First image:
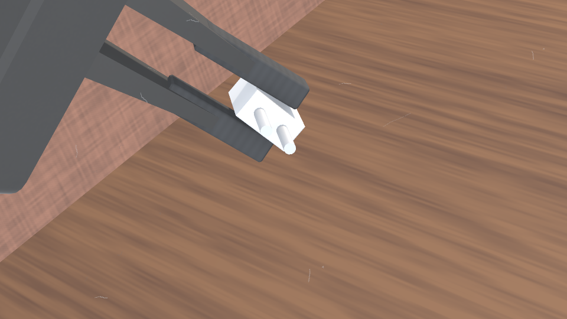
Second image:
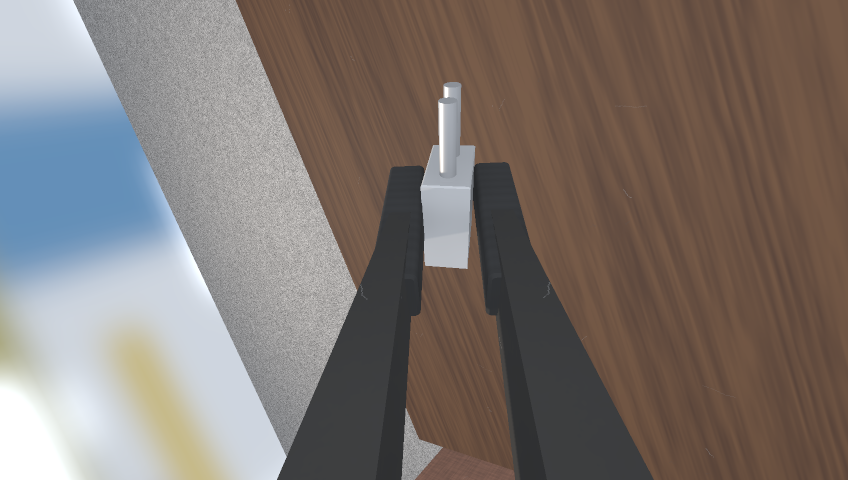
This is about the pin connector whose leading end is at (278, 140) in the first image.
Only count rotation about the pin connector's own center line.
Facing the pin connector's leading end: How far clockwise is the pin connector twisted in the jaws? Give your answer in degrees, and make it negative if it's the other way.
6.7
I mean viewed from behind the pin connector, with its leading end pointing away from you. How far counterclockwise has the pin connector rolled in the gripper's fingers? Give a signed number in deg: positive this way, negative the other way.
6.7
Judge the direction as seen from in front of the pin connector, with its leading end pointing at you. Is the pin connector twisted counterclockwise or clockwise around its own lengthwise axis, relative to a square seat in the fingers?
Clockwise
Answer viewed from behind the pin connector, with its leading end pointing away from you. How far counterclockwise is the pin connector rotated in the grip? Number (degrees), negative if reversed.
6.7
